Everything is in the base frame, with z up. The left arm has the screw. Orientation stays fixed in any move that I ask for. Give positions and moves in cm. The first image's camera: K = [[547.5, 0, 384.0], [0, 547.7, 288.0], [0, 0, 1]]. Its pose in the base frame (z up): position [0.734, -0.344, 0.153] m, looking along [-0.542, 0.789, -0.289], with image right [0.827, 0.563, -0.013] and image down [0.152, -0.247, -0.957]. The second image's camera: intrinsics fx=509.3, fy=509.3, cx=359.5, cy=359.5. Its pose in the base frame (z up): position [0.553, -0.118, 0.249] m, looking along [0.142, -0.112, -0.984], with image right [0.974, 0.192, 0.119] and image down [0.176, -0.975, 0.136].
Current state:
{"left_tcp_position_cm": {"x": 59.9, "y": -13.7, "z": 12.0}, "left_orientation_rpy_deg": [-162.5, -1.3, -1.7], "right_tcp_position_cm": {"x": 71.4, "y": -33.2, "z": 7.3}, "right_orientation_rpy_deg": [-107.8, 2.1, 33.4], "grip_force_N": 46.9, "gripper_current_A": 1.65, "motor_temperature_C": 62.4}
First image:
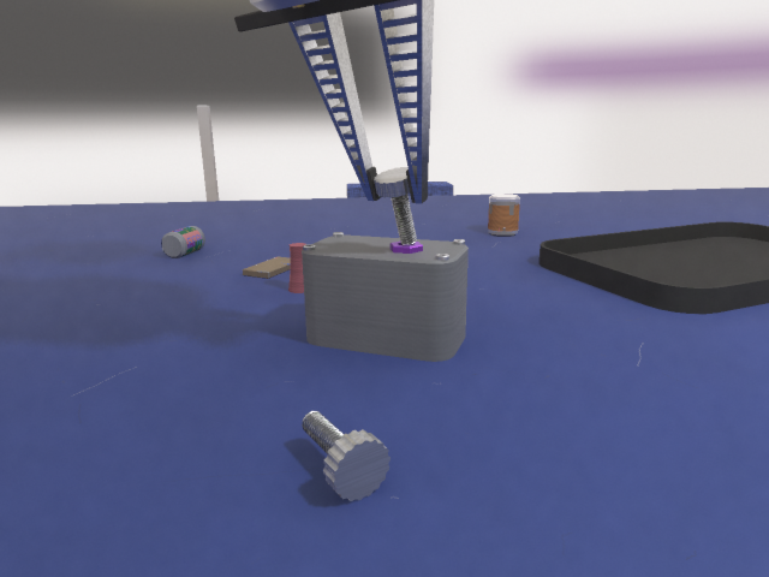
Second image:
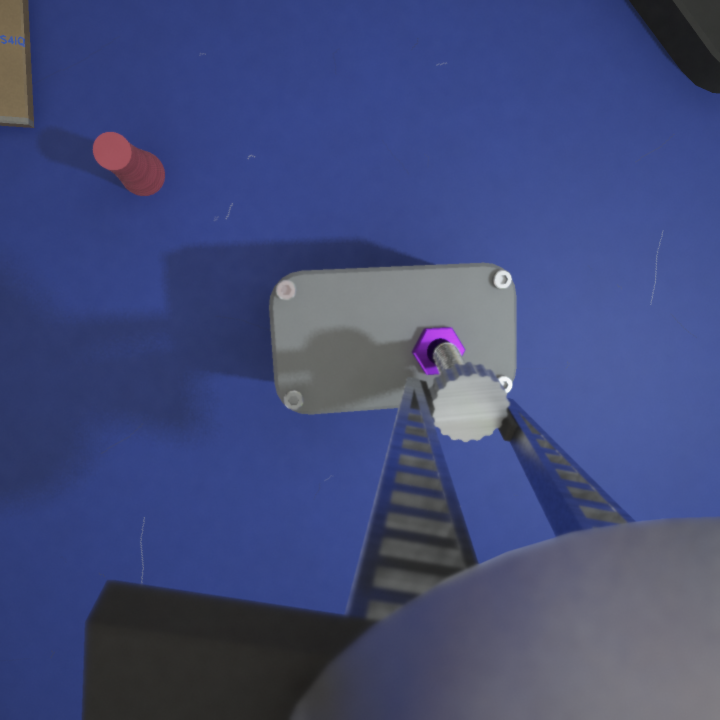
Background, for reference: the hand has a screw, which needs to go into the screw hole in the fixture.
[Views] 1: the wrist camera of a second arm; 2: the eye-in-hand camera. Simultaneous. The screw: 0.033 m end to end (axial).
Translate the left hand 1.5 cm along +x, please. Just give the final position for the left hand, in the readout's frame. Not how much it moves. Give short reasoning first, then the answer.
Now at {"x": 59.9, "y": -13.7, "z": 12.0}
Move by {"x": 1.5, "y": 0.0, "z": 0.0}
x: 59.9 + 1.5 = 61.4
y: -13.7 + 0.0 = -13.7
z: 12.0 + 0.0 = 12.0
=> {"x": 61.4, "y": -13.7, "z": 12.0}

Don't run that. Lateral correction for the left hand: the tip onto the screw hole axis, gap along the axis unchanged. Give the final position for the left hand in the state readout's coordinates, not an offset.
{"x": 59.7, "y": -13.7, "z": 12.0}
